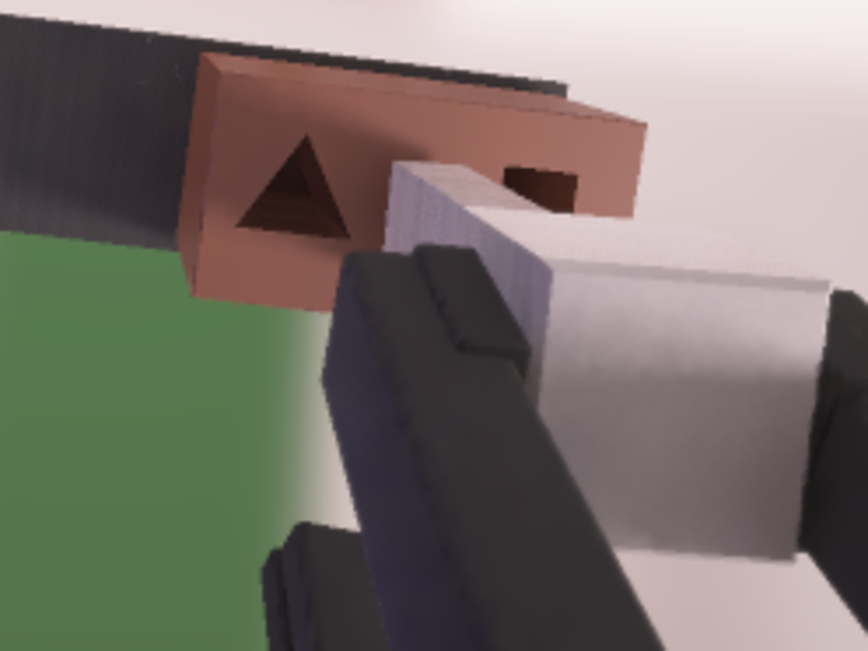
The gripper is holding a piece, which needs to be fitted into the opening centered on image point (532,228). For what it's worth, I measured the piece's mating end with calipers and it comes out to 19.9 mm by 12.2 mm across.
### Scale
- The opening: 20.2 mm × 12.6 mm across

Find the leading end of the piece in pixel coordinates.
(423, 222)
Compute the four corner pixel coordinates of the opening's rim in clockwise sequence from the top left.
(504, 165), (579, 174), (560, 292), (487, 283)
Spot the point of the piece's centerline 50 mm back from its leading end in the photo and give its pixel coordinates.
(553, 323)
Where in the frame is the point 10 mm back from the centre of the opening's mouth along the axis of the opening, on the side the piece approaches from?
(557, 244)
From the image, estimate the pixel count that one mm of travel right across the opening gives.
6.0
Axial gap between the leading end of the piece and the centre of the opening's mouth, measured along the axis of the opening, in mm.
4 mm
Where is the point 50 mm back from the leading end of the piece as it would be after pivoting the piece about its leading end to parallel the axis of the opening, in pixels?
(547, 325)
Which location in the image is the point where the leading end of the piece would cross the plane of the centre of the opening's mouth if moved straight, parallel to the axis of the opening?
(415, 216)
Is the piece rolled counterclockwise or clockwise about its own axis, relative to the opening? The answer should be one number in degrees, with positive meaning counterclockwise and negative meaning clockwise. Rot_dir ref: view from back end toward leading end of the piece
2
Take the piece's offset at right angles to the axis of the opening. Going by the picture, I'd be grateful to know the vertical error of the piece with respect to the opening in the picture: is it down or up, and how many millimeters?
Up, 2 mm
